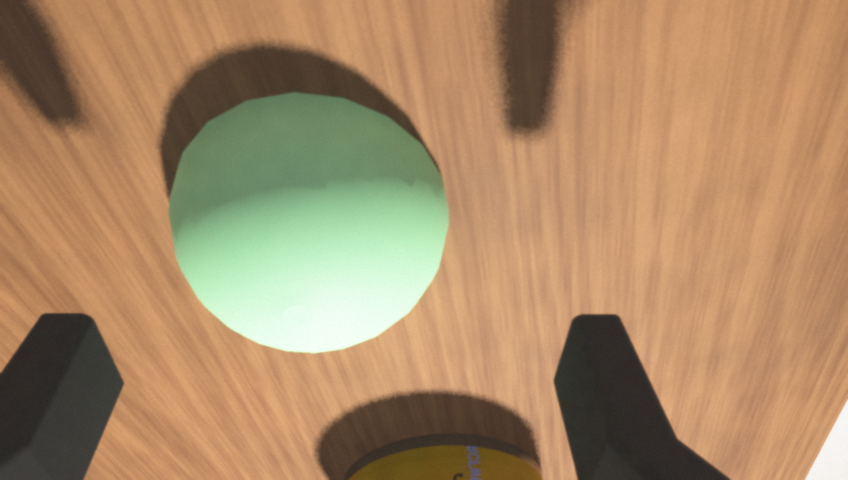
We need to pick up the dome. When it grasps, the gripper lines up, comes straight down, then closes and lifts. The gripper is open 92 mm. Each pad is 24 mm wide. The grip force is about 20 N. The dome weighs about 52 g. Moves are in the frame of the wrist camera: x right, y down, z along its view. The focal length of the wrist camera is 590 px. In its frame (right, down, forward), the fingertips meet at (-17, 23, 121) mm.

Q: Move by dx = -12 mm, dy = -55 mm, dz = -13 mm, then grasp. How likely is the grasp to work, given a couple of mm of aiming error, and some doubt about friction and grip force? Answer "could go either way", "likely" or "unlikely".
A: unlikely

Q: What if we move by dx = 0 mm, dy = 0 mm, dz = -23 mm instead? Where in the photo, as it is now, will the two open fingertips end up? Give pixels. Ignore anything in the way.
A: (34, 379) and (593, 377)

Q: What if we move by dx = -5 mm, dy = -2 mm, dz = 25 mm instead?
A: (142, 325) and (516, 326)

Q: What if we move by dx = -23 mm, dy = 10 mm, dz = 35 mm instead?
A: (95, 366) and (447, 365)

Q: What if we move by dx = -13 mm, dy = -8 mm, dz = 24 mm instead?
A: (109, 299) and (488, 300)
